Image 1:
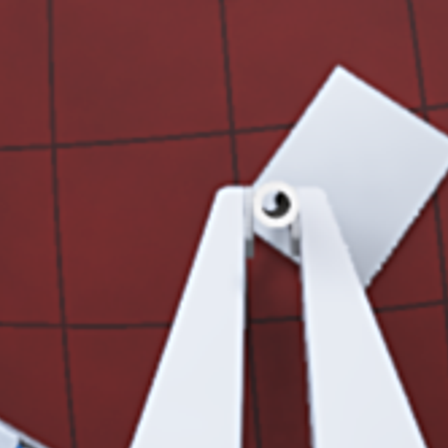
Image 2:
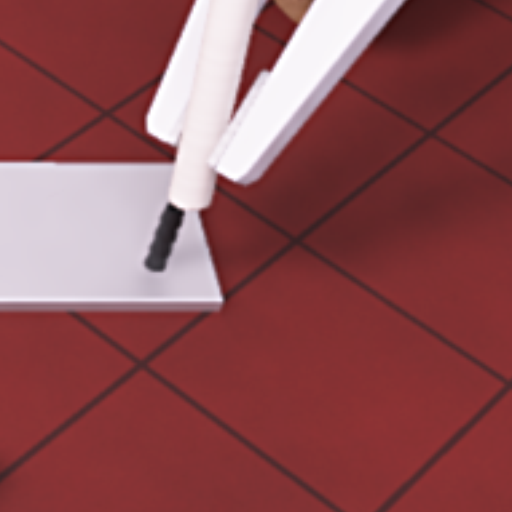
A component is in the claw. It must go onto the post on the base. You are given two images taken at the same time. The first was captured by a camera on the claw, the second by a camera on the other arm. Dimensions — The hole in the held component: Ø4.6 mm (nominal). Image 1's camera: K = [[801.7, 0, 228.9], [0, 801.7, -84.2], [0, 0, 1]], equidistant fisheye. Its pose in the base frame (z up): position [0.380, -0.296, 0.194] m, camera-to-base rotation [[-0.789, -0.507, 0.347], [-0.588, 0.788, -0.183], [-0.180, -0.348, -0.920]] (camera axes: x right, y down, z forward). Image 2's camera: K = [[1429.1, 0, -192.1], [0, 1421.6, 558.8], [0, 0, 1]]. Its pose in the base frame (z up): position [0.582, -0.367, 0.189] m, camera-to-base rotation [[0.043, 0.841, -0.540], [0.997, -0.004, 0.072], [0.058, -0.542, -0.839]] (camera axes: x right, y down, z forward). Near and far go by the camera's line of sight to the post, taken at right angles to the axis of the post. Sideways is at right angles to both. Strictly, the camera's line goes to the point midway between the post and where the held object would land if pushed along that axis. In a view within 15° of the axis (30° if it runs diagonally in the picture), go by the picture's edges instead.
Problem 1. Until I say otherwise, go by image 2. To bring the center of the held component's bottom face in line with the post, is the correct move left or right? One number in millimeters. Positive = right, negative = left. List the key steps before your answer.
Leading end at (189, 198), post at (176, 206)
Gap along the axis ≈ 3.4 mm
Pushed straight on, it lands at (184, 213)
Its miss has a component of 9.9 px right
Scale that way ≈ 5.82 px/mm
Offset = 9.9 / 5.82 = 1.7 mm
So: -1.7

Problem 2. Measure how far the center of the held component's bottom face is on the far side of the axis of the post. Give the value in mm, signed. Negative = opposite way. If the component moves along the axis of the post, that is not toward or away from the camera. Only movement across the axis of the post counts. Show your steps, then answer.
Leading end at (189, 198), post at (176, 206)
Gap along the axis ≈ 3.4 mm
Pushed straight on, it lands at (184, 213)
Its miss has a component of 4.2 px towards the camera
Scale that way ≈ 3.9 px/mm
Offset = 4.2 / 3.9 = 1.1 mm
So: -1.1

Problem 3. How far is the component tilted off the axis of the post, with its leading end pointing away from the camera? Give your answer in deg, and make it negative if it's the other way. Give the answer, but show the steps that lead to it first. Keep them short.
If it were straight, the component would be seen about 50° from end-on
It's seen about 56° from end-on
Its rear end leans 56 - 50 = 6° away from the camera, so its leading end points towards the camera
So: -6
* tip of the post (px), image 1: (281, 200)
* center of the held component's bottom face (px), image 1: (270, 199)
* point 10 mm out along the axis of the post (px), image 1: (275, 199)
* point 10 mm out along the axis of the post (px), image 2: (192, 162)
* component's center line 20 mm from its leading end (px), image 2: (212, 95)
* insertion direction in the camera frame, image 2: [-0.06, 0.54, 0.84]
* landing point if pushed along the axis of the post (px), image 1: (272, 199)
